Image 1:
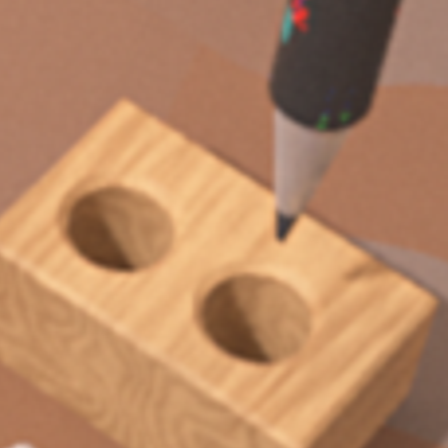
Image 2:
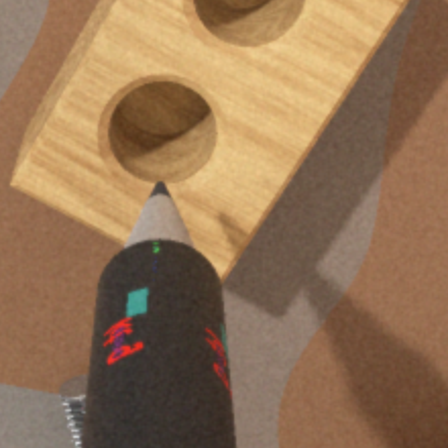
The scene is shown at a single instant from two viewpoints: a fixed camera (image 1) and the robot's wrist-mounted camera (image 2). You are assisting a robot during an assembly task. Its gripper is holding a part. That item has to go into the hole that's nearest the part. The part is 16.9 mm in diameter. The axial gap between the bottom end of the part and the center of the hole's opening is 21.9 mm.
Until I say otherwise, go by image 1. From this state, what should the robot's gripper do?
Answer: It's lined up and straight, so slide it straight in.
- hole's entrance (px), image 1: (258,311)
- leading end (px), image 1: (280,239)
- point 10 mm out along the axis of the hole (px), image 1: (266,278)
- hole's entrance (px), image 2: (162,137)
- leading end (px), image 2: (160,185)
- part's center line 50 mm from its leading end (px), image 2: (159,332)
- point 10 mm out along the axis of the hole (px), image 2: (162,156)
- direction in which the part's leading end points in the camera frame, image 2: [0.03, -0.37, 0.93]
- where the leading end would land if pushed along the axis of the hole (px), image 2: (160,140)
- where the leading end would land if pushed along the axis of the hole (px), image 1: (261,313)
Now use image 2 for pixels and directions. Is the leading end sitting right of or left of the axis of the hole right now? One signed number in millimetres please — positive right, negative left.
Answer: 0
